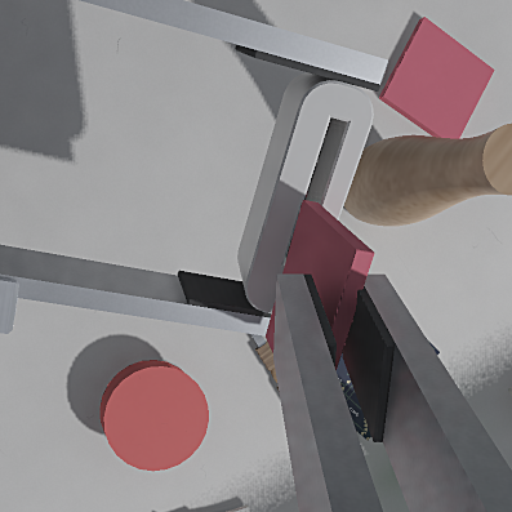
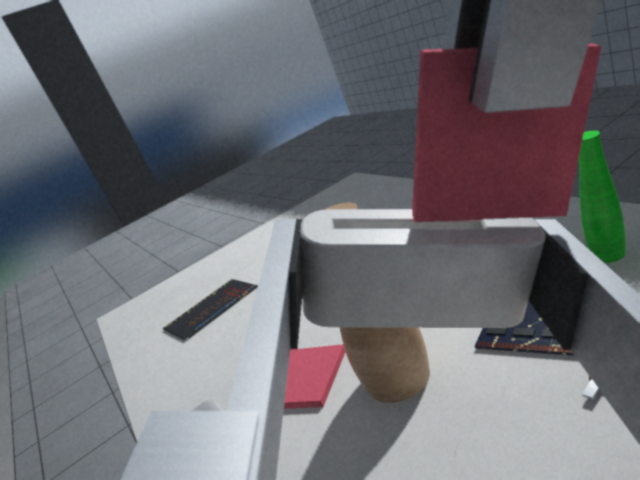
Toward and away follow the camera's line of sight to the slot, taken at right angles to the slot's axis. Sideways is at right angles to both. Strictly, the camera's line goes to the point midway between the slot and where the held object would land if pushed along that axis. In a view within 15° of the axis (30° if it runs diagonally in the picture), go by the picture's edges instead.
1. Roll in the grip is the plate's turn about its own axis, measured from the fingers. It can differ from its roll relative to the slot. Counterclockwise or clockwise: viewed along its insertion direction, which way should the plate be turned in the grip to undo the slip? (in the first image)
It should be turned counterclockwise in the grip.
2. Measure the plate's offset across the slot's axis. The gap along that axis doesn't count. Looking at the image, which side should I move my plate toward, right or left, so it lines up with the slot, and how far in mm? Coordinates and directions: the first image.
Right, 17 mm
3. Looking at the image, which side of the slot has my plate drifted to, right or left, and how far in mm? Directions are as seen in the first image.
Left, 17 mm
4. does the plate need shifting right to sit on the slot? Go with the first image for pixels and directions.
yes
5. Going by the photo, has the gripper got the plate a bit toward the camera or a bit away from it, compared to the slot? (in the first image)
A bit away from the camera, 16 mm.
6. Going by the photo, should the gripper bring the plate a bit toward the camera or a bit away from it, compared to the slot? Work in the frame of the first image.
A bit toward the camera, 16 mm.
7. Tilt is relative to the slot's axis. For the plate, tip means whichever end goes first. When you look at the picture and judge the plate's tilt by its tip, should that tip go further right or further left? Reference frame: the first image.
The tip should go further right.
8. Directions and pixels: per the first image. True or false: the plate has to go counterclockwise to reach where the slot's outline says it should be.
False.
